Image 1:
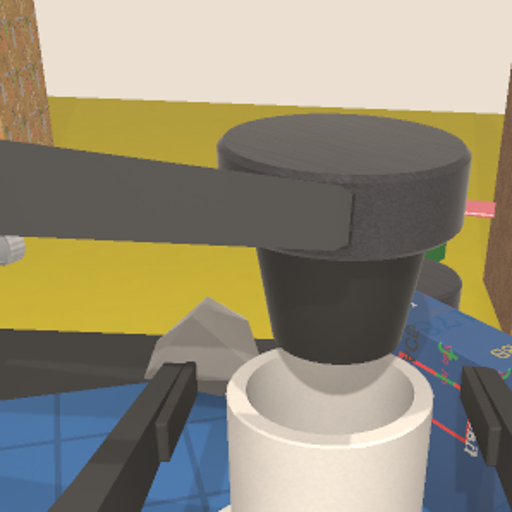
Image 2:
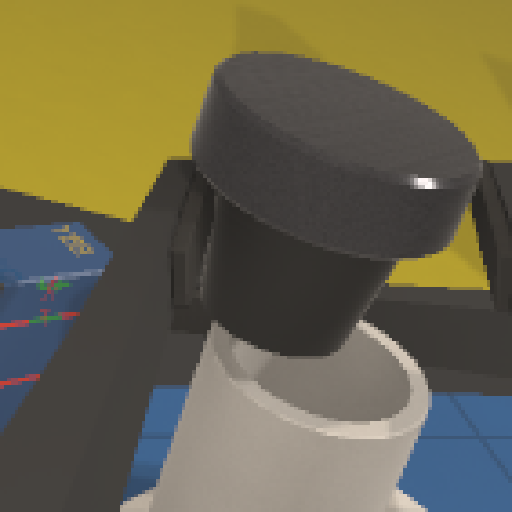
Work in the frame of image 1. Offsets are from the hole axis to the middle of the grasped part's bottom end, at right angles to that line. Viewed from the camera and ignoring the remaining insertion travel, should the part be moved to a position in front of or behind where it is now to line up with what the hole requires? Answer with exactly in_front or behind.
in_front
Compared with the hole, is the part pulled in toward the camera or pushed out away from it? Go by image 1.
Pushed out
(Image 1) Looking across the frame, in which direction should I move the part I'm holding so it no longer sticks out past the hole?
To the left.
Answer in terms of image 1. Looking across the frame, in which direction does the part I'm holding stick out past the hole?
To the right.
